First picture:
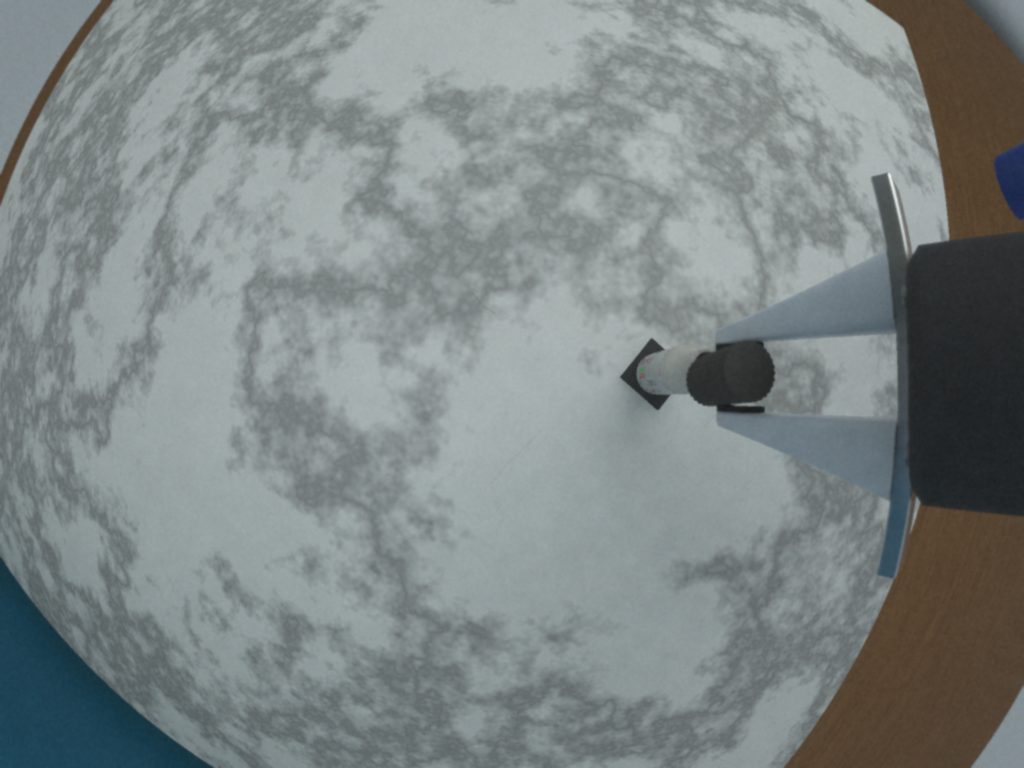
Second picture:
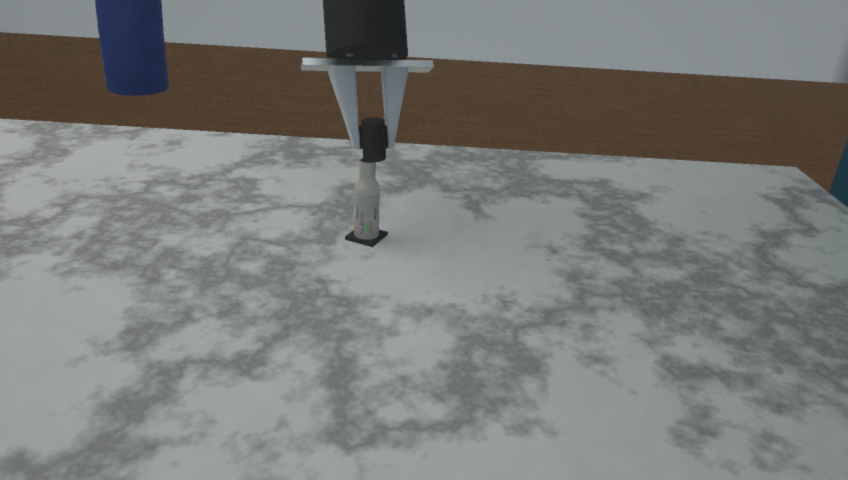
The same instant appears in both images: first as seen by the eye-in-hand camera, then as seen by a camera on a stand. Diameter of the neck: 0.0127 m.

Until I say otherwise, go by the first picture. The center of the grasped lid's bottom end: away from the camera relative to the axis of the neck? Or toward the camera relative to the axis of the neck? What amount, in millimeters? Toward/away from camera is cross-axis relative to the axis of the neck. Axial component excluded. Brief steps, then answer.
The first picture: leading end at [708, 380], neck at [707, 366]
The second picture: leading end at [374, 158], neck at [367, 160]
Let g be the gap along the axis, d the offset away from the first picture's camera, and s the offset downward in the first picture
s ≈ 5.2 mm
In the first picture it looks -0.3 mm out along the axis: 0.42 g + 0.91 d - 0.04 s = -0.3
In the second picture it looks 1.8 mm out along the axis: 0.94 g + 0.33 d + 0.1 s = 1.8
Solving: g = 1.7 mm, d = -0.9 mm
Final answer: 0.9 mm toward
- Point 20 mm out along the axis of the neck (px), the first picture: [733, 362]
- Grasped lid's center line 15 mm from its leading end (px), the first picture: [728, 376]
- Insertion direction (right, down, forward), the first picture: [0.04, 0.02, 1.00]
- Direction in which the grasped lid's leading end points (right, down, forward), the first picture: [0.03, 0.09, 1.00]
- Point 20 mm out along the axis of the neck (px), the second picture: [368, 135]
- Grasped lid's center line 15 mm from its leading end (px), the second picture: [373, 139]
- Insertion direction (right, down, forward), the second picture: [-0.05, 0.89, 0.45]
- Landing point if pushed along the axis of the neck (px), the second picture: [374, 160]
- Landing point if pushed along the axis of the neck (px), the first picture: [706, 381]
